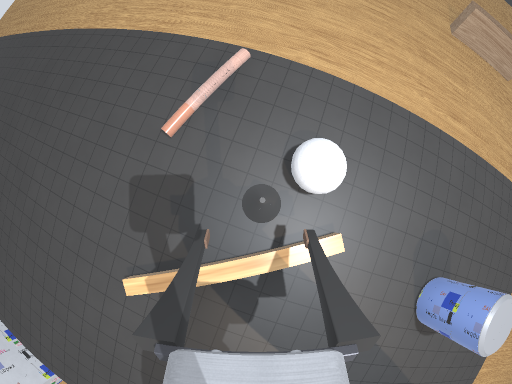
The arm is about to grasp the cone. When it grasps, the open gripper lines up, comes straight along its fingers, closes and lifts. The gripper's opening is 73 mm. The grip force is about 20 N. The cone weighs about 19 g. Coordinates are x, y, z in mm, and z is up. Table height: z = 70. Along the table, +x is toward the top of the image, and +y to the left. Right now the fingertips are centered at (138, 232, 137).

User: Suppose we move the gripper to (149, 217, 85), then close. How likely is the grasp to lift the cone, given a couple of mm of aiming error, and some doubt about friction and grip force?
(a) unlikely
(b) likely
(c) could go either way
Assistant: a

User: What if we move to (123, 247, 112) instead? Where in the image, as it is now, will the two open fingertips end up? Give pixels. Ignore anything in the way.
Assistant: (199, 247) and (281, 248)
